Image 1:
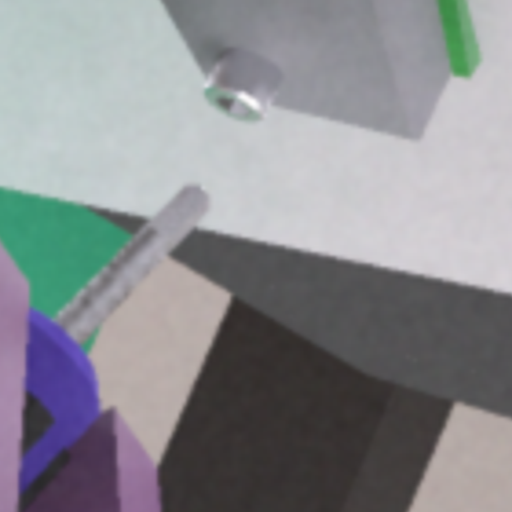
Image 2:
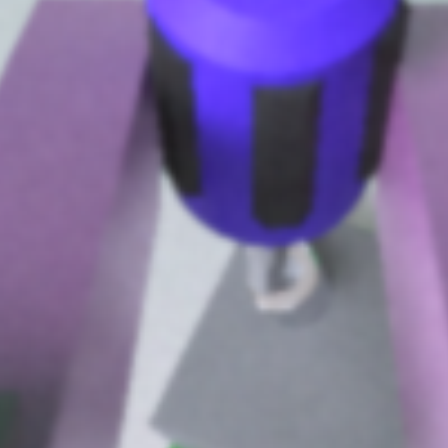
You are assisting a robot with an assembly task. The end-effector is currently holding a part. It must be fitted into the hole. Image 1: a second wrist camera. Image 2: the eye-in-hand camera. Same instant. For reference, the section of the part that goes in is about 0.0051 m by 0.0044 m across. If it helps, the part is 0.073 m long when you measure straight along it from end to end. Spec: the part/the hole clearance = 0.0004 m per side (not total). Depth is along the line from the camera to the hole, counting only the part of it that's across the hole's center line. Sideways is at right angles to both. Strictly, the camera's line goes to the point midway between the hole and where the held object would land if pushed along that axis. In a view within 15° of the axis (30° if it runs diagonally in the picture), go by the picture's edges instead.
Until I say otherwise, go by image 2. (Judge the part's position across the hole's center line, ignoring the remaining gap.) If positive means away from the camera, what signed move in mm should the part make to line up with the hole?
+9.6 mm
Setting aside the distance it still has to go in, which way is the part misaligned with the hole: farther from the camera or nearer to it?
Nearer
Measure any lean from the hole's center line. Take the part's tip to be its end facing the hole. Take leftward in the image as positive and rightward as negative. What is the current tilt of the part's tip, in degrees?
15°
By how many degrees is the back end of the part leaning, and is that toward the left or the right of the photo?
15°, toward the right.
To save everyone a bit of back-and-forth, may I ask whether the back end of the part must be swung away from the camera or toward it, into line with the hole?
Away
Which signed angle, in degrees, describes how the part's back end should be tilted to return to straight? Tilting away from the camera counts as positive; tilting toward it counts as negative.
+15°
